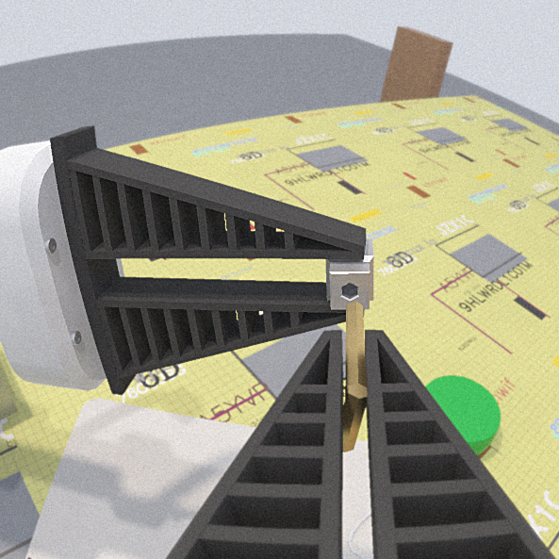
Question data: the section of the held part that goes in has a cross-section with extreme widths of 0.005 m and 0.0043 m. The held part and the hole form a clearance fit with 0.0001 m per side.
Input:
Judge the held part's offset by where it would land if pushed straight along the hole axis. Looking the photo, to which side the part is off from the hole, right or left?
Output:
Right
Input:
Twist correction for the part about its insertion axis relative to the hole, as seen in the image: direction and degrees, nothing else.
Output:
counterclockwise 11.9°
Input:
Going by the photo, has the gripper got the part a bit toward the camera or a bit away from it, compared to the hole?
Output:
A bit away from the camera, 2.4 mm.
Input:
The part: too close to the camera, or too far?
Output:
Too far
